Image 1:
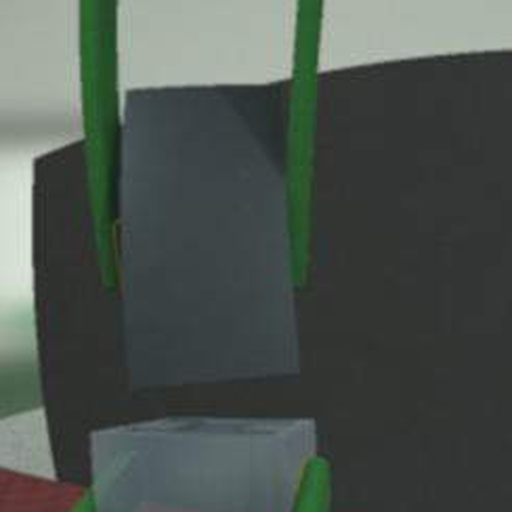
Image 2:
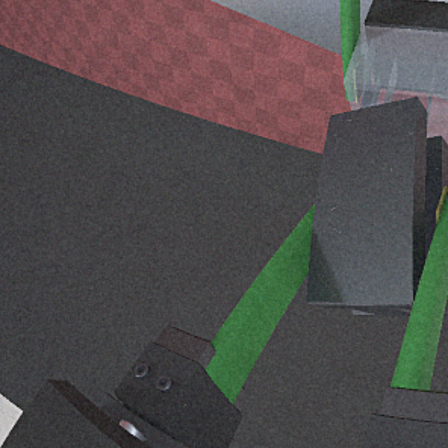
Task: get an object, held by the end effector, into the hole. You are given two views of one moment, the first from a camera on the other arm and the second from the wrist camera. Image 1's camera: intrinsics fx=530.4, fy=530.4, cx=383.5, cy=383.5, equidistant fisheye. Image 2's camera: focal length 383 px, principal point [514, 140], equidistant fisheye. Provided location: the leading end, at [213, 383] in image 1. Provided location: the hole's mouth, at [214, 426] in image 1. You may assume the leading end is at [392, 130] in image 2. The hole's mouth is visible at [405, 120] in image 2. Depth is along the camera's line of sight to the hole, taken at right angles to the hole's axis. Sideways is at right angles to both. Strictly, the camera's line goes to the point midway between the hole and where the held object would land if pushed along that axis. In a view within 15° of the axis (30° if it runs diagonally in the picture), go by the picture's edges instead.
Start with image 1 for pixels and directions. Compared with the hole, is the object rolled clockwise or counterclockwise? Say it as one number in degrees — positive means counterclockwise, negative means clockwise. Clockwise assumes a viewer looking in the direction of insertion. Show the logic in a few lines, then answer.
Across its leading end, its midline runs from [143, 391] to [283, 376]
Matched to the hole, that would run from [149, 390] to [283, 376]
So it's rolled about 20° counterclockwise
Final answer: 20
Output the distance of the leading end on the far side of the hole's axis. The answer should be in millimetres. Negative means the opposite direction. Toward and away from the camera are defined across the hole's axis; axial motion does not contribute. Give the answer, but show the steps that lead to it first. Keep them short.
Image 1: leading end at [213, 383], hole at [214, 426]
Image 2: leading end at [392, 130], hole at [405, 120]
Let g be the gap along the axis, d the offset away from image 1's camera, and s the offset to the right in image 1
s ≈ -0.1 mm
In image 1 it looks 9.6 mm out along the axis: 1.0 g + 0.09 d = 9.6
In image 2 it looks -4.2 mm across the axis (right is positive): 0.46 d - 0.89 s = -4.2
Solving: g = 10.4 mm, d = -9.3 mm
Final answer: -9.3
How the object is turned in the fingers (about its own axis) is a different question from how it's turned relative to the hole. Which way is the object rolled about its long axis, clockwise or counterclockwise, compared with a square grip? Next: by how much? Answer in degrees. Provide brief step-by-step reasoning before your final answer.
Across its leading end, its midline runs from [143, 391] to [283, 376]
Square in the fingers, that would run from [145, 390] to [284, 376]
So it's rolled about 10° counterclockwise
Final answer: counterclockwise, 10°
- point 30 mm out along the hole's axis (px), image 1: [215, 304]
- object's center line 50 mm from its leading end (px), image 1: [201, 174]
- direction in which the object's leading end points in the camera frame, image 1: [0.09, 0.99, 0.05]
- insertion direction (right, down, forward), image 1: [0.00, 1.00, 0.01]
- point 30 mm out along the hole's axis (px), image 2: [394, 189]
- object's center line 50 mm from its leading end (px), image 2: [384, 264]
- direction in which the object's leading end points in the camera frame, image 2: [-0.09, -0.85, 0.51]
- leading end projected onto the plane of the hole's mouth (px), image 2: [396, 107]
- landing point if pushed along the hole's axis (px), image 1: [214, 429]
